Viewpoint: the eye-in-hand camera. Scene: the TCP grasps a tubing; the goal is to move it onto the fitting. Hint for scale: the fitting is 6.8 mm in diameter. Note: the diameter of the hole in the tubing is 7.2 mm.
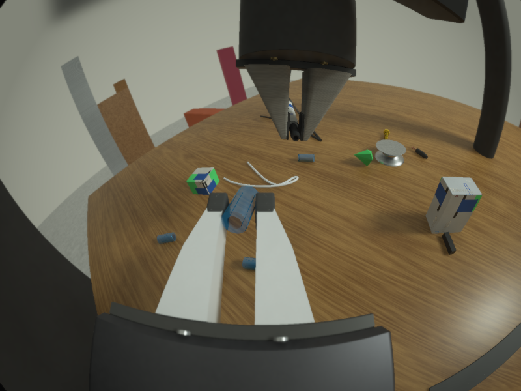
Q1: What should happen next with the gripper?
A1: Tilt the tubing's rear end 8° right and 13° away from the camera, pivoting on its leading end. Shift the tubing 30.3 mm right and 12.6 mm toward the camera. Then push it straight on.
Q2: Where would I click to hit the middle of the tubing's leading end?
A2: x=248, y=195
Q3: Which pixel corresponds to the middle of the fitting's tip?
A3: x=295, y=138
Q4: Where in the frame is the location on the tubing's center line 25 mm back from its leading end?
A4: x=234, y=221
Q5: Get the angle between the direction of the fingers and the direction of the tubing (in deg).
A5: 23°
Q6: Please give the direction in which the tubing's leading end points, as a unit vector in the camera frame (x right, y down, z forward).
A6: [0.19, -0.49, 0.85]
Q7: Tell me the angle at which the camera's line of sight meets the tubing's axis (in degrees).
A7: 33°
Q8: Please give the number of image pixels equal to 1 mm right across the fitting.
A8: 1.4
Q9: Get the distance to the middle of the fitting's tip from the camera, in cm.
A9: 14.5 cm
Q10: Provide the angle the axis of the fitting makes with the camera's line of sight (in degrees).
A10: 26°
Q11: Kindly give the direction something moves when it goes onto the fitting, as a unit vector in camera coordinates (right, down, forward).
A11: [0.04, -0.67, 0.74]
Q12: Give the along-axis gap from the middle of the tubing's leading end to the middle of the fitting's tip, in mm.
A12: 46.3 mm
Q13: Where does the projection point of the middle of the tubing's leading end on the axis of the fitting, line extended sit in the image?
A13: x=304, y=176
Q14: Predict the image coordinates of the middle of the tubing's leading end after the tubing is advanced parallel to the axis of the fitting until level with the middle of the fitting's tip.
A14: x=254, y=153
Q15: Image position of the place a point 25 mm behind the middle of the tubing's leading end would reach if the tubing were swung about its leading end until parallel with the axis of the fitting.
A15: x=243, y=230
